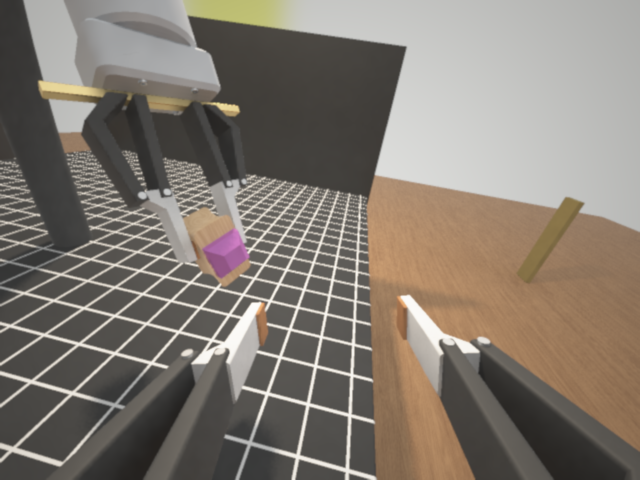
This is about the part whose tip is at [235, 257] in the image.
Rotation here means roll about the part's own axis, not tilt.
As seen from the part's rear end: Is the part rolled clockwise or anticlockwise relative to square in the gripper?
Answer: clockwise
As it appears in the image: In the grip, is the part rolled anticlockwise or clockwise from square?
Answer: anticlockwise
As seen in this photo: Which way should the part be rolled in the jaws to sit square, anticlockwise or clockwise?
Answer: clockwise
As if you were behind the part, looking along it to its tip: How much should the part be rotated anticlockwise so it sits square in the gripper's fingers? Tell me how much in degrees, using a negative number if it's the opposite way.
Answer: +17
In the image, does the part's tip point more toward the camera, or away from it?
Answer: toward
